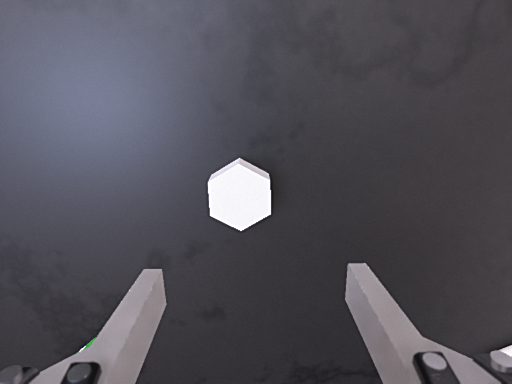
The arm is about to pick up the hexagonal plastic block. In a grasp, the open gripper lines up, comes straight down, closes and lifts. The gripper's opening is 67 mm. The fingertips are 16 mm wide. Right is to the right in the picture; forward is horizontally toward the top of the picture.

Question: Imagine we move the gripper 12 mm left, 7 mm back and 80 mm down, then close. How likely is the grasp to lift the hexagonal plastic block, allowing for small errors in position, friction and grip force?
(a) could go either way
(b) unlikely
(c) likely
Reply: a

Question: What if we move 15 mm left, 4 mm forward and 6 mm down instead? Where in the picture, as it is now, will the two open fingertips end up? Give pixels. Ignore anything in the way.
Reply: [128, 270] and [304, 265]

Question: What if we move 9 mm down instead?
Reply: [170, 274] and [340, 269]

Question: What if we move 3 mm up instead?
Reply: [162, 291] and [348, 286]

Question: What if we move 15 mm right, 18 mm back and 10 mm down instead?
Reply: [210, 309] and [371, 304]
